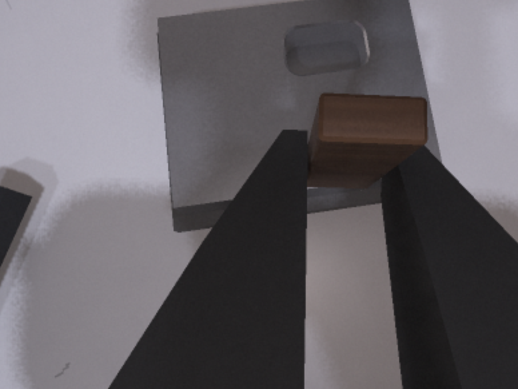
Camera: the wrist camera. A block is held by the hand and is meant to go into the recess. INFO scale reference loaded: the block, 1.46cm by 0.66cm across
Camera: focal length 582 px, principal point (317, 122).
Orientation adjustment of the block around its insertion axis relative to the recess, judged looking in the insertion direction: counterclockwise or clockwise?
counterclockwise

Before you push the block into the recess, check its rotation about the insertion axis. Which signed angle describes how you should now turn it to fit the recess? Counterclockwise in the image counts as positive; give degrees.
+10°

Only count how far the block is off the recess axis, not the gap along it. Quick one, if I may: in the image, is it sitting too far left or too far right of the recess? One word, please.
right

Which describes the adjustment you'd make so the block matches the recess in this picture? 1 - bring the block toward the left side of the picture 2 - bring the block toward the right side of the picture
1

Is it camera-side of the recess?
Yes.

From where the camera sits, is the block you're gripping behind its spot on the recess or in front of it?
In front

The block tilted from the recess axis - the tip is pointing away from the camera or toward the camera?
Away

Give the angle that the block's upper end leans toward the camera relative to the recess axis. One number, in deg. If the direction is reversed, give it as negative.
2

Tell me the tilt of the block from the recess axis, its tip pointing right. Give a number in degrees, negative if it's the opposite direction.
-2

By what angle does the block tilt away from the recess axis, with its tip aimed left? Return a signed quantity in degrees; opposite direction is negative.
2
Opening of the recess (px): (325, 47)
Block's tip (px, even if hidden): (336, 173)
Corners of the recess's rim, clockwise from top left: (282, 29), (361, 19), (369, 65), (288, 75)
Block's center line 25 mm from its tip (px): (349, 154)
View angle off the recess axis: 22°
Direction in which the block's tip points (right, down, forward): [-0.06, 0.22, 0.97]
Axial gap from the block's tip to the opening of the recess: 1.03 cm
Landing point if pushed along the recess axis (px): (333, 180)
